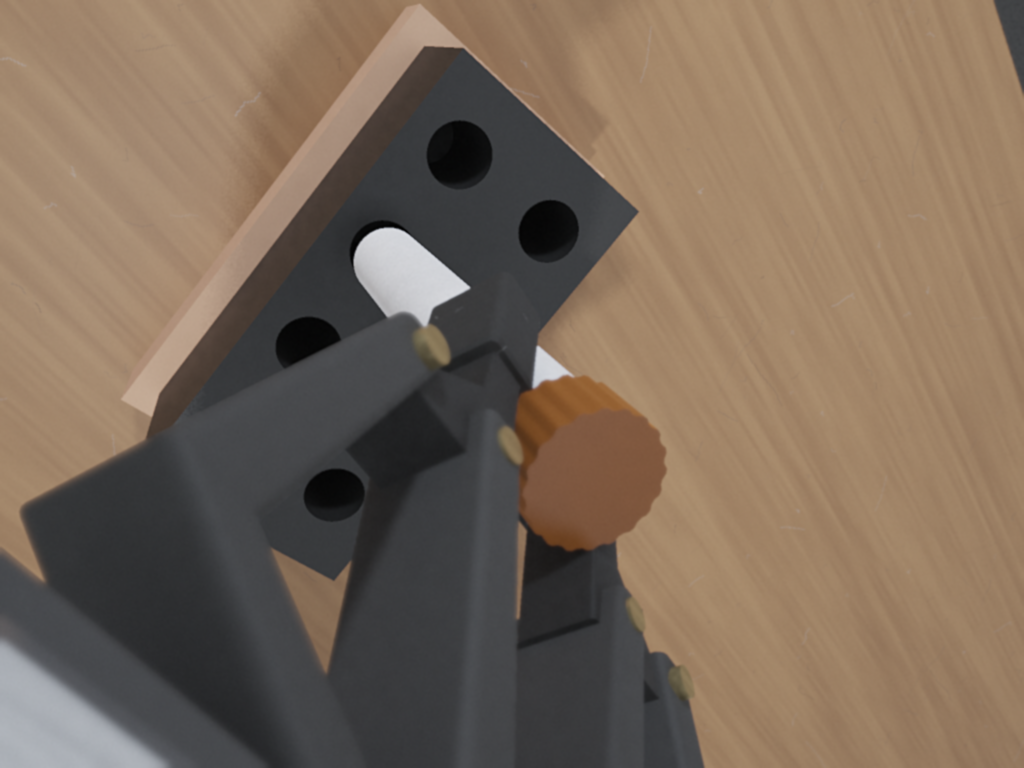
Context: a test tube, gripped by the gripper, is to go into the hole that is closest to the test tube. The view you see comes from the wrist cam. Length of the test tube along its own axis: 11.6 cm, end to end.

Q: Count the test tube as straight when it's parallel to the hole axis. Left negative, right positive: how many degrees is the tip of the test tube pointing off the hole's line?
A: -6°
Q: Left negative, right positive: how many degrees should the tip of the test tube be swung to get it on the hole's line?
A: 6°
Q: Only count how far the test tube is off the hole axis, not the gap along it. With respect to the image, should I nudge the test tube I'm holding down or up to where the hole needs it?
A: down
